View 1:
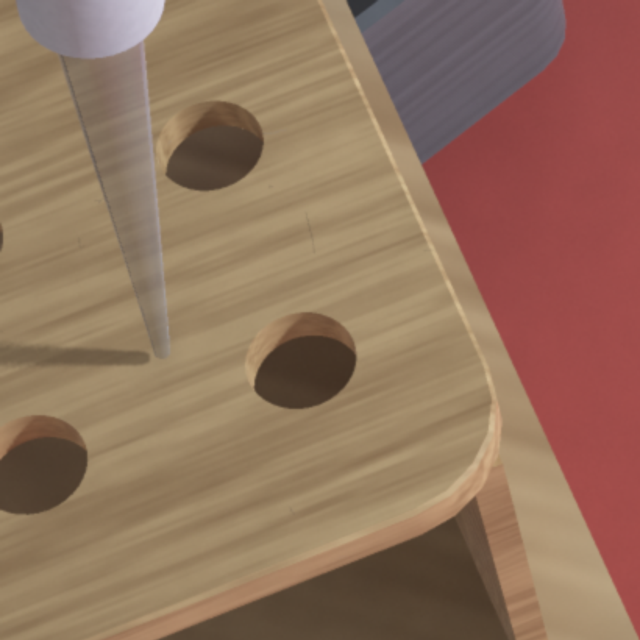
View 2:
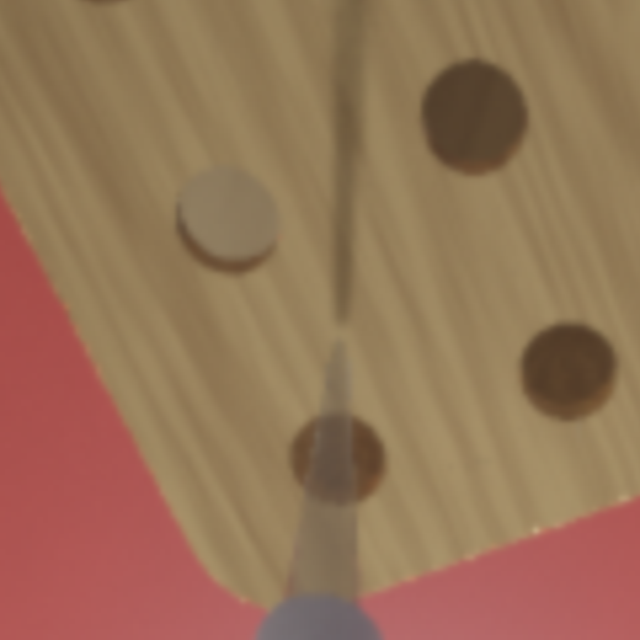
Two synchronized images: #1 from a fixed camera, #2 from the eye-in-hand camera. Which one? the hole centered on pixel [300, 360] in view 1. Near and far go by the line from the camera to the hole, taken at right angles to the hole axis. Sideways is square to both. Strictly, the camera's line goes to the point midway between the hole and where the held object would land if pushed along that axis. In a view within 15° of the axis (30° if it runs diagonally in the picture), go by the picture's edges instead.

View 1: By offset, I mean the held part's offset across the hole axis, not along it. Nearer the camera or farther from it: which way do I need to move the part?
Nearer the camera.
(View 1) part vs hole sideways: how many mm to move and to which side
10.8 mm, right
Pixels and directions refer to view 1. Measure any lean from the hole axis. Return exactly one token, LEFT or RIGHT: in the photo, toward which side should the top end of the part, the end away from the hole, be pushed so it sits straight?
LEFT
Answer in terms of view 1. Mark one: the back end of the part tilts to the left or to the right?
right
